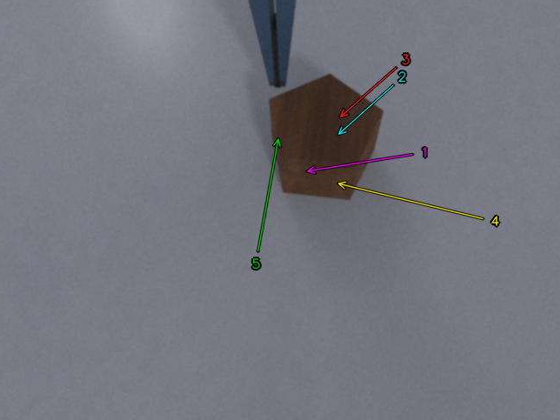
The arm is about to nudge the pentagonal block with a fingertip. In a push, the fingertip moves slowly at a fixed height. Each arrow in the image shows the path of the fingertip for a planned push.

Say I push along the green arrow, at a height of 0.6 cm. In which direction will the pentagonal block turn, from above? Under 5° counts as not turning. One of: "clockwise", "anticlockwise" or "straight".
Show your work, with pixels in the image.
The push goes from (257, 251) to (278, 139).
In the image, it goes mostly up.
The center of mass is at (322, 139). Projected to the push's height, it's at (321, 149).
The push's line passes left of the center of mass.
Pushing up, left of the center of mass, turns it clockwise.
Answer: clockwise
